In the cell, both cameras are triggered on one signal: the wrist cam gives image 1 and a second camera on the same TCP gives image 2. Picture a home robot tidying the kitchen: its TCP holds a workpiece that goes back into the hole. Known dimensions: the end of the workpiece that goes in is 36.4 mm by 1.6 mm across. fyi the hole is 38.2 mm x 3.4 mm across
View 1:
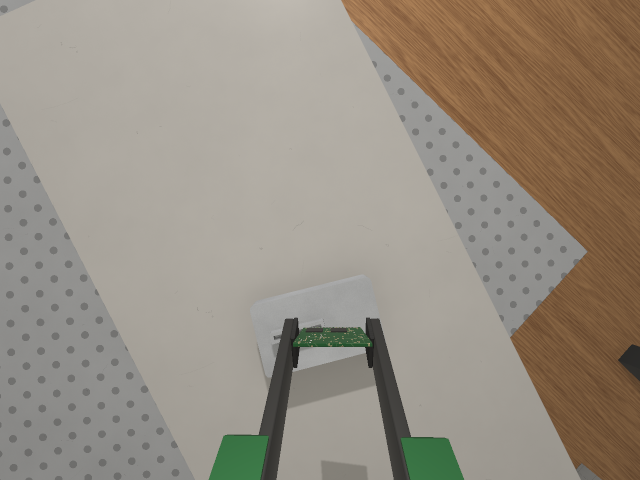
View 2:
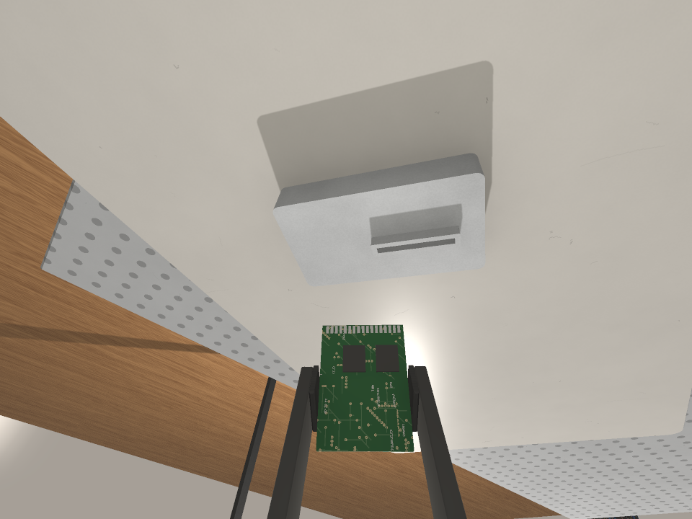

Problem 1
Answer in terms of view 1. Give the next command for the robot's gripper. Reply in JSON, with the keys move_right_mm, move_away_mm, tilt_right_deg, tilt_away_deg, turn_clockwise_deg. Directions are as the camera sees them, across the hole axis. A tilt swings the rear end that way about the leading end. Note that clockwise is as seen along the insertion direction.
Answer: {"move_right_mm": -24.3, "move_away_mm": 14.4, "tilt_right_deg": 4, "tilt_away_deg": 10, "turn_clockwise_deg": -13}
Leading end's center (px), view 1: (331, 328)
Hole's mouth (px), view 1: (297, 332)
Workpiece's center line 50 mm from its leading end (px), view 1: (332, 344)
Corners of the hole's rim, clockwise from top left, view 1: (273, 336), (320, 324), (321, 328), (274, 340)
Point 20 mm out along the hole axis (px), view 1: (296, 342)
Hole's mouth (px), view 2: (415, 246)
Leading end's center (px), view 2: (362, 325)
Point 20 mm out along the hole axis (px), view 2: (416, 275)
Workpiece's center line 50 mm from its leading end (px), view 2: (364, 449)
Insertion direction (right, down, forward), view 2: [0.10, -0.70, 0.71]
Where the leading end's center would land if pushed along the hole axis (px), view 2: (367, 265)
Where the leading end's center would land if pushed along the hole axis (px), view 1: (327, 312)
